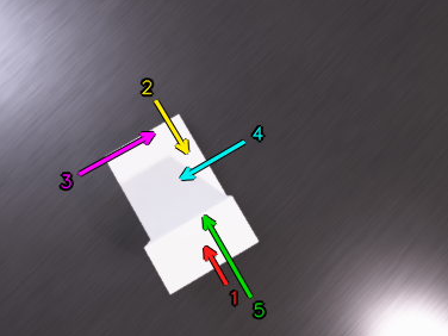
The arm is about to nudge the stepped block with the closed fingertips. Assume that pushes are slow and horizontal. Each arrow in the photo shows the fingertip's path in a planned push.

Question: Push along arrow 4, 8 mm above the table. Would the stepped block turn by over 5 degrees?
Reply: Yes.
